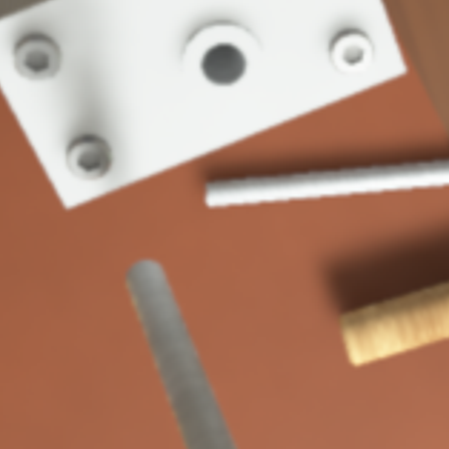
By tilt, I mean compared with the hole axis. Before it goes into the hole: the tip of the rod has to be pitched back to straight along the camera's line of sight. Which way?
Away from the lens
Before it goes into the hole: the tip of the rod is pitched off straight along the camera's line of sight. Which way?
Toward the lens
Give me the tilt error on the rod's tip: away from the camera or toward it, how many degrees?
Toward the camera, 3°
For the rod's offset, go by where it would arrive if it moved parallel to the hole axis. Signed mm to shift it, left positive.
-13.4 mm
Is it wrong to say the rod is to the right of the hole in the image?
Yes
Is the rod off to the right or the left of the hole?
It's off to the left.
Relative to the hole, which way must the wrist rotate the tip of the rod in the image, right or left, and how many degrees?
Right, 8 degrees
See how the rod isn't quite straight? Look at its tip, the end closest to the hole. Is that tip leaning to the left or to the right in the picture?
Left
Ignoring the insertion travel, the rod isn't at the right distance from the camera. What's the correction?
Bring it closer to the camera.
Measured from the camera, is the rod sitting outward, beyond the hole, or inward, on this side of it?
Outward
